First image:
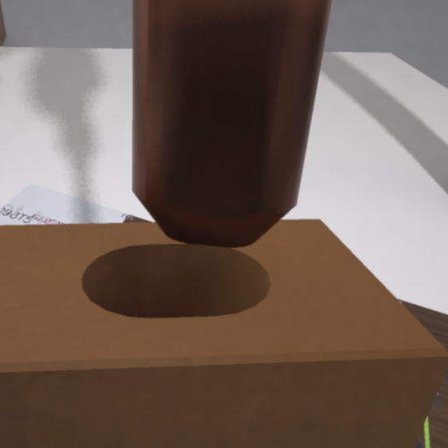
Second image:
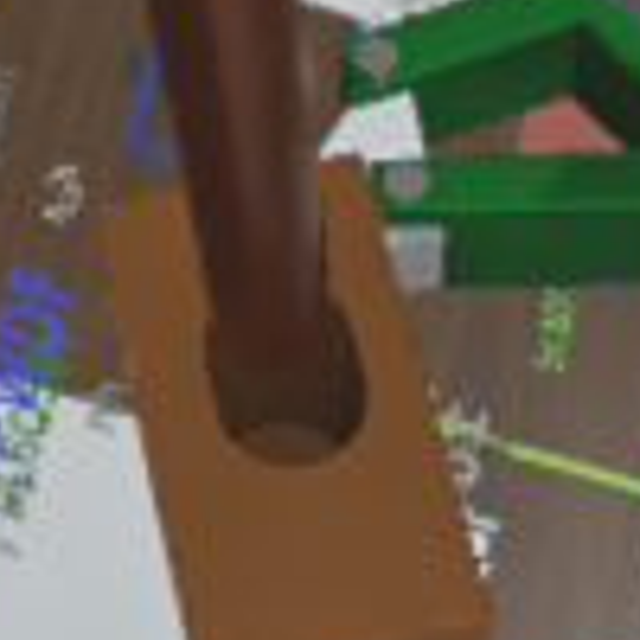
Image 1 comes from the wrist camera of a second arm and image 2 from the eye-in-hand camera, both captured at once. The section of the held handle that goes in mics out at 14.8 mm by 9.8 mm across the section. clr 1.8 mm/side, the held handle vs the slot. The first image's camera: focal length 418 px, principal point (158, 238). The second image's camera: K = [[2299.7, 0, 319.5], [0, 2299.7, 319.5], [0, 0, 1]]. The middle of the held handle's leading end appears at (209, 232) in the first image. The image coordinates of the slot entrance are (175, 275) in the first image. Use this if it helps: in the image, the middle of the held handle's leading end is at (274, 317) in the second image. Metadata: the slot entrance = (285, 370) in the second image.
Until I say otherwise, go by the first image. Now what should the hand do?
Swing the held handle's rear end 2.7° to the near side, pivoting on its leading end. Twist it 13.7° counterclockwise, as seen from its rear end. Shift the held handle 3.1 mm left. Then push it straight in.

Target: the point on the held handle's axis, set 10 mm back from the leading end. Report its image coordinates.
(218, 124)

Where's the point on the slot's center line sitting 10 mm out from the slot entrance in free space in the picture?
(178, 178)

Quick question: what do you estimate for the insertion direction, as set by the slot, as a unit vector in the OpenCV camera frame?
[0.00, 0.89, 0.45]

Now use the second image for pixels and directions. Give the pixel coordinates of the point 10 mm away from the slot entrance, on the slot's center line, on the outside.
(283, 322)

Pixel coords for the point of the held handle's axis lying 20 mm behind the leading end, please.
(257, 206)

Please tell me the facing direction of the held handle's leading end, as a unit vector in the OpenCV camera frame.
[0.05, 0.43, 0.90]

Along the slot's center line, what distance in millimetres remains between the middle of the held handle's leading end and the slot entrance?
4.5 mm

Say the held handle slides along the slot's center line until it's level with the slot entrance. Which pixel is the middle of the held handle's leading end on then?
(275, 338)

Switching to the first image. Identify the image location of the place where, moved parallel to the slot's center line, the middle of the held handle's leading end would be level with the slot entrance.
(207, 273)
